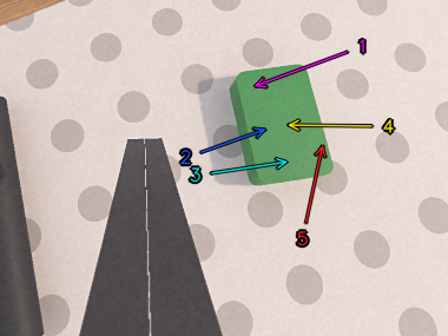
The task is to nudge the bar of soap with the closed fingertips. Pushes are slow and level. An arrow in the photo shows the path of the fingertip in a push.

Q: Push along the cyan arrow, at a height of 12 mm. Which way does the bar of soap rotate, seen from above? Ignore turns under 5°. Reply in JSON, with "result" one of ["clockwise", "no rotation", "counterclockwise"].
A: {"result": "counterclockwise"}
